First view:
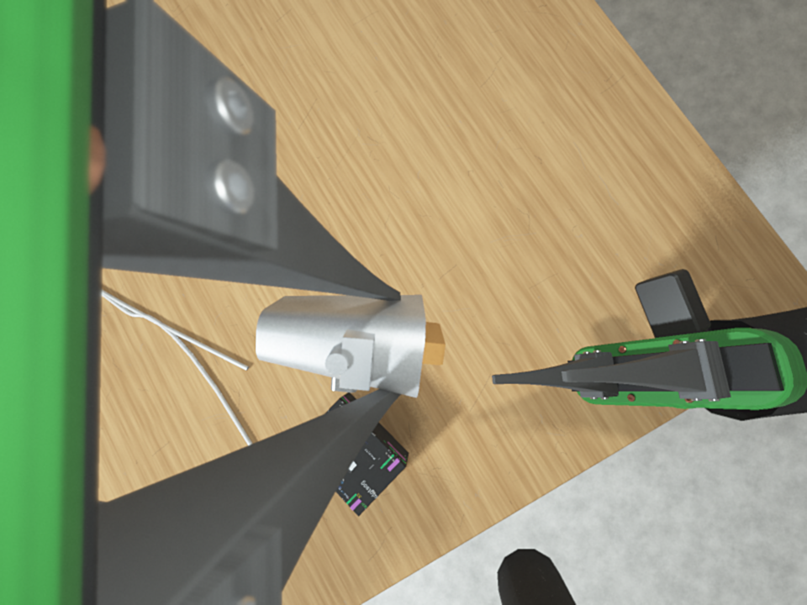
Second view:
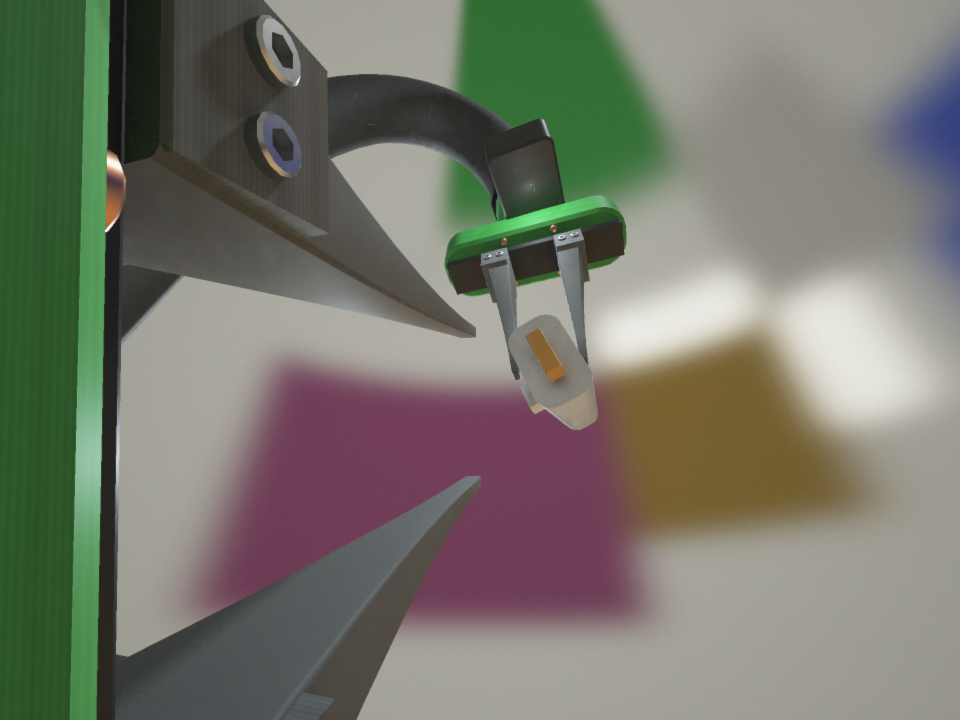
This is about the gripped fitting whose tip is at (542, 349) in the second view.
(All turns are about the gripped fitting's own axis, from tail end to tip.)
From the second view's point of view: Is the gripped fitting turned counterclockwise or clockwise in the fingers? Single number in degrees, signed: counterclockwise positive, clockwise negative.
17
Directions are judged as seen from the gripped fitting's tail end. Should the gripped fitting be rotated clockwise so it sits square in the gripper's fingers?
no
